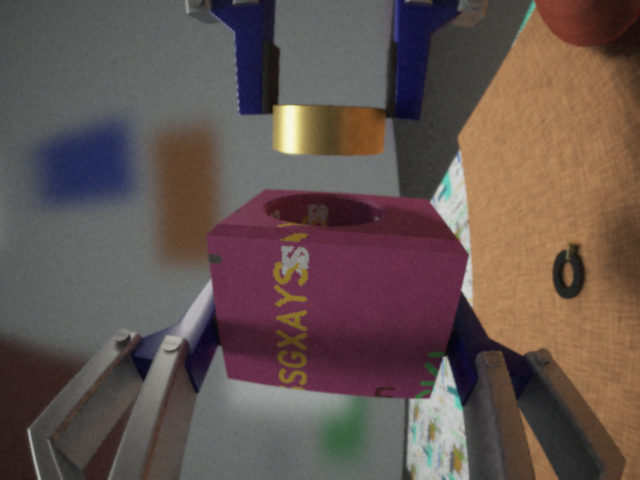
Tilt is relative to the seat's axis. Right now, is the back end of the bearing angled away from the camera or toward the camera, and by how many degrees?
Toward the camera, 2 degrees
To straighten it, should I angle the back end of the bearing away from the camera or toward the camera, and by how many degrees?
Away from the camera, 2 degrees
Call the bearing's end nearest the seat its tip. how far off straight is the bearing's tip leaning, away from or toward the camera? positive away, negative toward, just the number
+2°
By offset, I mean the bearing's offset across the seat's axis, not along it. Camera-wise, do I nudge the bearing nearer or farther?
nearer
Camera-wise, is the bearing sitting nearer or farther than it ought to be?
farther
